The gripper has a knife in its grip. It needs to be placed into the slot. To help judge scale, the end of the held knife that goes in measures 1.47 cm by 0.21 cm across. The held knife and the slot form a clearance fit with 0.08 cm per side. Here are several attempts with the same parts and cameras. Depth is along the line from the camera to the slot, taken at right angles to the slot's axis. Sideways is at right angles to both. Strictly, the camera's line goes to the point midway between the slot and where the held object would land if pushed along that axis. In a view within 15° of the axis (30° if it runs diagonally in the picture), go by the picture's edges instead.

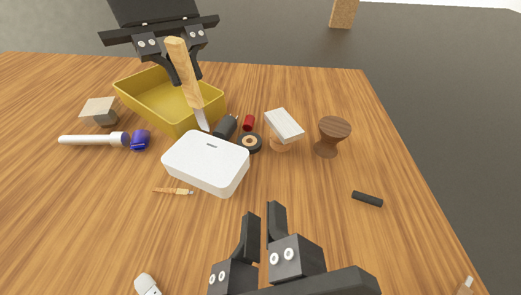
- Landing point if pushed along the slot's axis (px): (209,144)

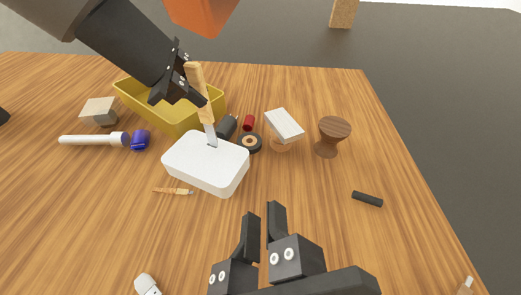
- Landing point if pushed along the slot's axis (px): (214,146)

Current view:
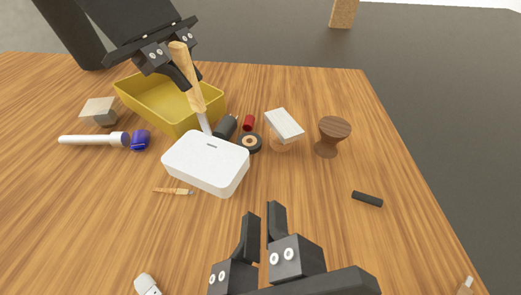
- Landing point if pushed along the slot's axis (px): (211,146)

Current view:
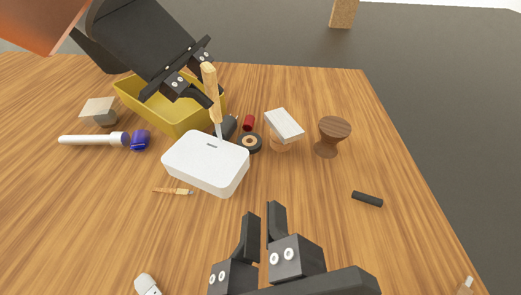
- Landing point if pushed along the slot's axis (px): (220,141)

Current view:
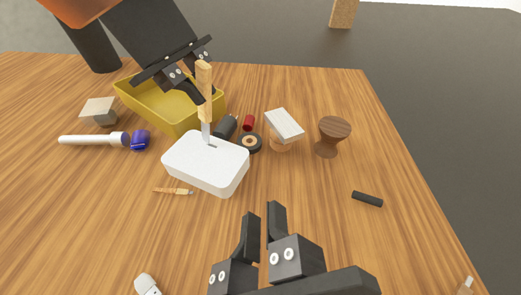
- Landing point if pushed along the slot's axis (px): (206,144)

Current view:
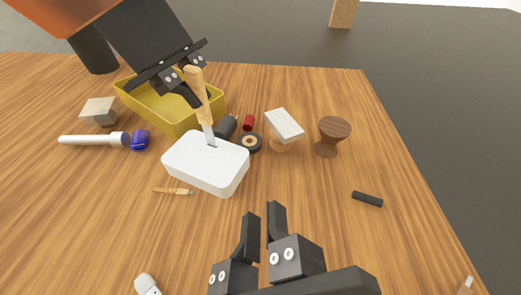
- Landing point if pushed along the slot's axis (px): (211,145)
